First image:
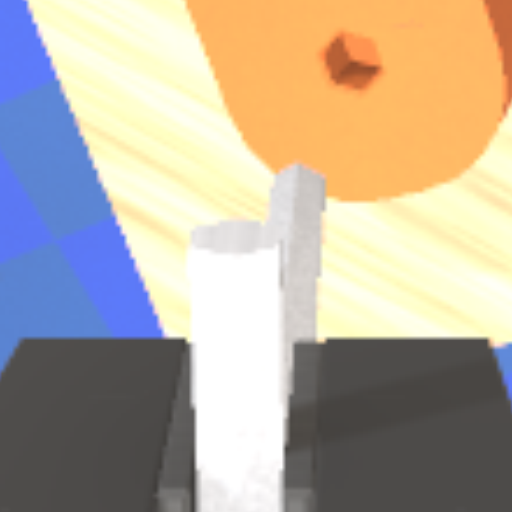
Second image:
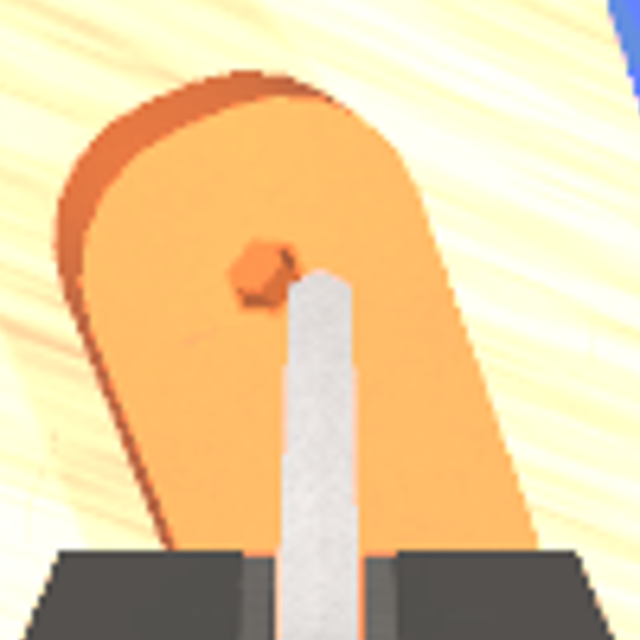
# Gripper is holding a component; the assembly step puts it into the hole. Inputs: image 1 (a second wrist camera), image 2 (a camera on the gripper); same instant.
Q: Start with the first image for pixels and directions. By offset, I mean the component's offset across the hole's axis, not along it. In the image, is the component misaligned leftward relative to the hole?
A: No
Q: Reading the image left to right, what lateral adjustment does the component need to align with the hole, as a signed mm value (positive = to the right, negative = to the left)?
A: -1.0 mm
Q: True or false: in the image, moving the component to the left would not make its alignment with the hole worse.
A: True
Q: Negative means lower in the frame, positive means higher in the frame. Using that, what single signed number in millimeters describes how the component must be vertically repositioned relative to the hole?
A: +2.7 mm
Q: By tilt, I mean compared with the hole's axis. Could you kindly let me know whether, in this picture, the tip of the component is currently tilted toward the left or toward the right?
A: The tip is tilted toward the left.
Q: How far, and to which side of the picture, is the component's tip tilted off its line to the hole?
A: 15.8° to the left
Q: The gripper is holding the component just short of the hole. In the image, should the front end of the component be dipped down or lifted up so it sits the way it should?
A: up
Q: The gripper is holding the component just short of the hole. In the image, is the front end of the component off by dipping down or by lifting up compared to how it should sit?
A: down
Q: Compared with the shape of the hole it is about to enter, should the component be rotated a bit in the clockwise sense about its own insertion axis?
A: No
